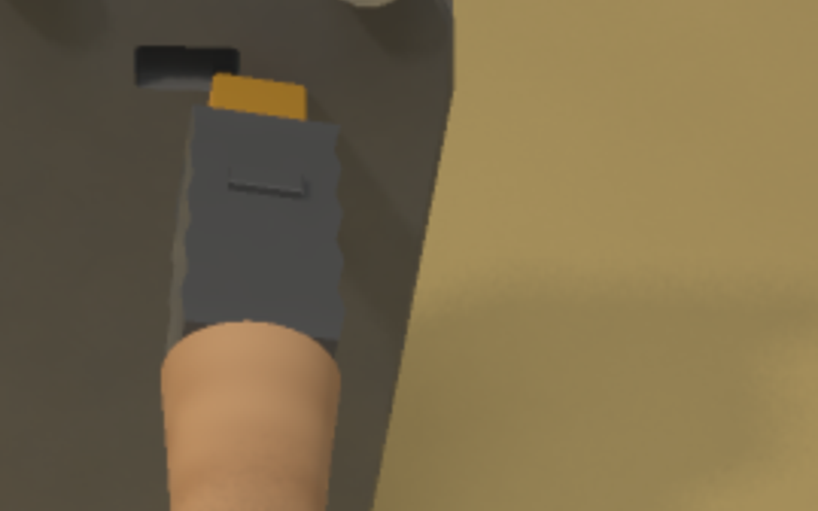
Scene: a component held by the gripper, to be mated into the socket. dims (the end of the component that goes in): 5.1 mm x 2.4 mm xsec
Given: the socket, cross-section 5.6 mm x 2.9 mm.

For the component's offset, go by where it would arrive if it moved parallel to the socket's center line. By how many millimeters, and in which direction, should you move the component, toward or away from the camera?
1.7 mm toward the camera

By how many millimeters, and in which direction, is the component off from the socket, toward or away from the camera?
1.7 mm away from the camera

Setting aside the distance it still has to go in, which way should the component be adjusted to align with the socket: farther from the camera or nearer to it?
Nearer

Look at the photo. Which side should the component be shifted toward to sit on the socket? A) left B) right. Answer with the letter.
A

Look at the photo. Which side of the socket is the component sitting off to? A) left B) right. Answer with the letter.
B

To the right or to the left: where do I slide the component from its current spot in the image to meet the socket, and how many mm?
To the left, 3.7 mm

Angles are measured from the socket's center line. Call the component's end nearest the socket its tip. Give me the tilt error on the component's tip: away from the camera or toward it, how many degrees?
Away from the camera, 8°

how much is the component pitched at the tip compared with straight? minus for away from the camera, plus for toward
-8°

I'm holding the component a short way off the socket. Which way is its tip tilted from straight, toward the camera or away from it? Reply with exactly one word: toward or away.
away

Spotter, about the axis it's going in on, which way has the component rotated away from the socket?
Clockwise

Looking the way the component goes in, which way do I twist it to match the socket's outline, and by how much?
Counterclockwise, 6°

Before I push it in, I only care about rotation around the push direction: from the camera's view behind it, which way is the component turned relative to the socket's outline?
Clockwise
